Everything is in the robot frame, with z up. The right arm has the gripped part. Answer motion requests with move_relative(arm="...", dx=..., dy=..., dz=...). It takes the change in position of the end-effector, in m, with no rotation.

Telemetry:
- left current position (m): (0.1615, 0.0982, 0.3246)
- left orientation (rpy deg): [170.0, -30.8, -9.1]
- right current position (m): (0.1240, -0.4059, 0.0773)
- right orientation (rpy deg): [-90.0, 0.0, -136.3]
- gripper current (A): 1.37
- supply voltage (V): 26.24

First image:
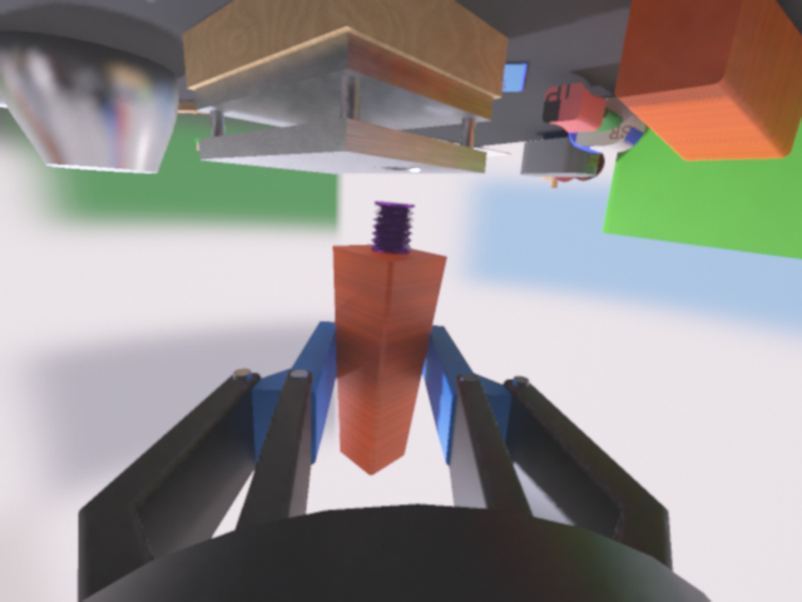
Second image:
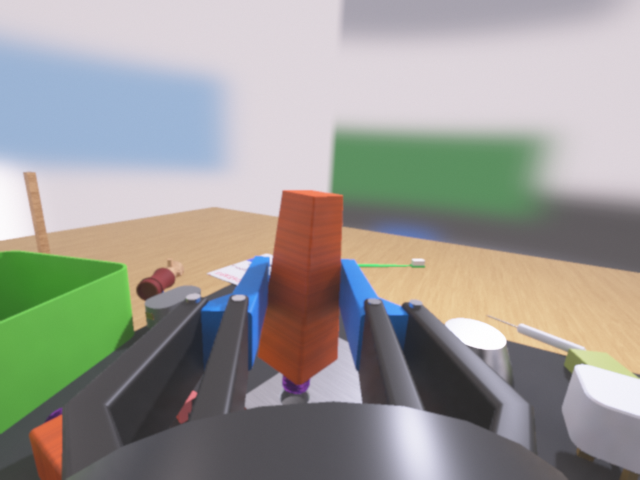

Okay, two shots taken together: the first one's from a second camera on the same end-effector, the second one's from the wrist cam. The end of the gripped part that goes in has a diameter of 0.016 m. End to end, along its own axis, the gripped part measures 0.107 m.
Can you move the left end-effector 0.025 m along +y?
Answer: move_relative(arm="left", dx=0.0000, dy=0.0250, dz=0.0000)
